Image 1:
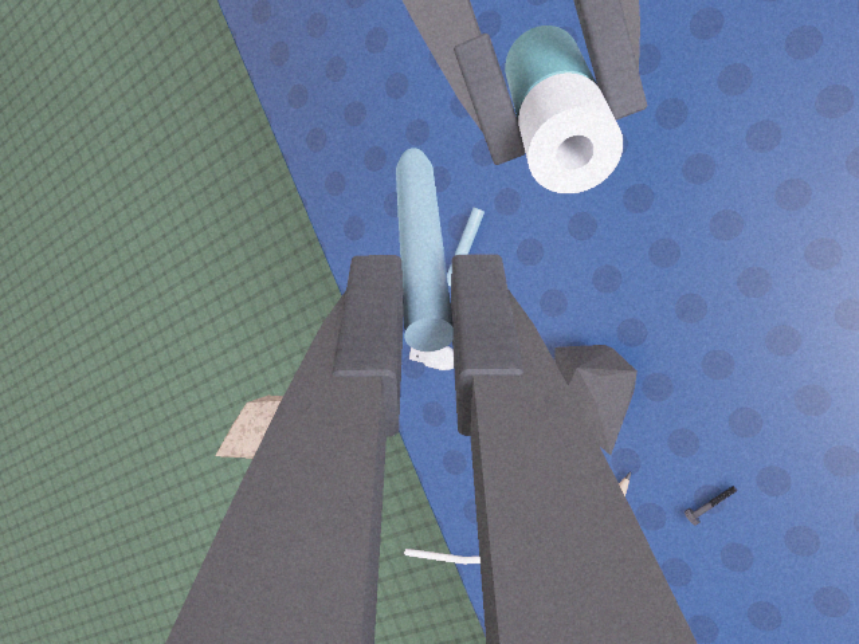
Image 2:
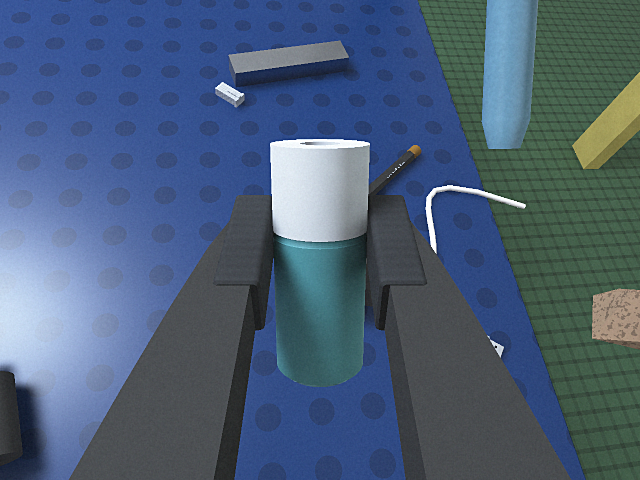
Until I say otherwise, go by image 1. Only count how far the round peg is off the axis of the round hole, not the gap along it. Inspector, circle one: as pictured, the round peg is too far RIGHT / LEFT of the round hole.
Left

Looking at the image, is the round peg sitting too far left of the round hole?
Yes

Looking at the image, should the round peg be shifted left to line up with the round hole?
No

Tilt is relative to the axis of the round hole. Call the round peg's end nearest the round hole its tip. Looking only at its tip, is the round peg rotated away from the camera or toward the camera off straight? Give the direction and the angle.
Toward the camera, 3°

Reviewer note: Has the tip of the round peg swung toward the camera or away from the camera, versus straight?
The tip has swung 3° toward the camera.

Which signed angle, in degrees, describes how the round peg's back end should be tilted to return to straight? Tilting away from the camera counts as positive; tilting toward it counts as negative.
-3°

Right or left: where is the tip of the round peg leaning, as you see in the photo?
left
